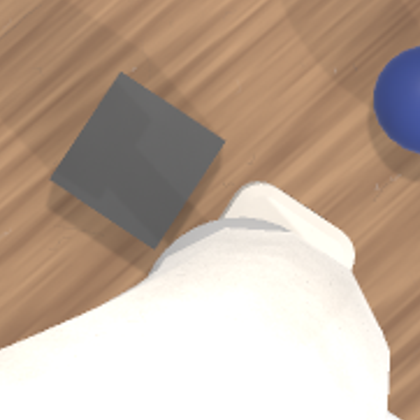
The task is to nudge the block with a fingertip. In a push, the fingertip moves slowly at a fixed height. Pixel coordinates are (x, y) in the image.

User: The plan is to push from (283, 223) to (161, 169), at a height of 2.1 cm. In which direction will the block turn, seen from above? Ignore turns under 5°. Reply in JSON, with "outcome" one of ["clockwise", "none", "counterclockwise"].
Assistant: {"outcome": "none"}

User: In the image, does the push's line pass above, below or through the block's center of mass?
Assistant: Through it

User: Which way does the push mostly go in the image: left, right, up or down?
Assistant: left
